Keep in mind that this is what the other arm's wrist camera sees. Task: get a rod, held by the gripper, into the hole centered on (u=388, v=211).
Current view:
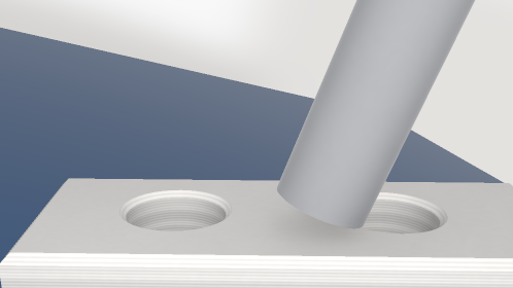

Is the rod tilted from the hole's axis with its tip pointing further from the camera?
No
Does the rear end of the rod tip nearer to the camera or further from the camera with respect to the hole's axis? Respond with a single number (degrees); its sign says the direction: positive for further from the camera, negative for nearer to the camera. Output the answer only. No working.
+5.0
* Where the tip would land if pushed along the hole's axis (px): (318, 226)
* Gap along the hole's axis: 2.6 mm
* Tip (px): (320, 205)
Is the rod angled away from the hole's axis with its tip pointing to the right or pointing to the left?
Left
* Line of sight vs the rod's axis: 74.0°
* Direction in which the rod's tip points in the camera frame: [-0.35, 0.86, 0.37]
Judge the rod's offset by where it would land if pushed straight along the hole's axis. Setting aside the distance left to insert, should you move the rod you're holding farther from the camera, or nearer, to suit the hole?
Farther
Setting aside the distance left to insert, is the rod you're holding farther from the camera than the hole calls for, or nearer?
Nearer
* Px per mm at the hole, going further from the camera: 3.0
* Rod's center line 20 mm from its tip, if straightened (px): (332, 15)
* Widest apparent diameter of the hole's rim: 103 px
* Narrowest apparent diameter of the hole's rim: 36 px
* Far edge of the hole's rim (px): (388, 194)
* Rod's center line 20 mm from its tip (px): (401, 28)
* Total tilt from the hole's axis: 20.3°
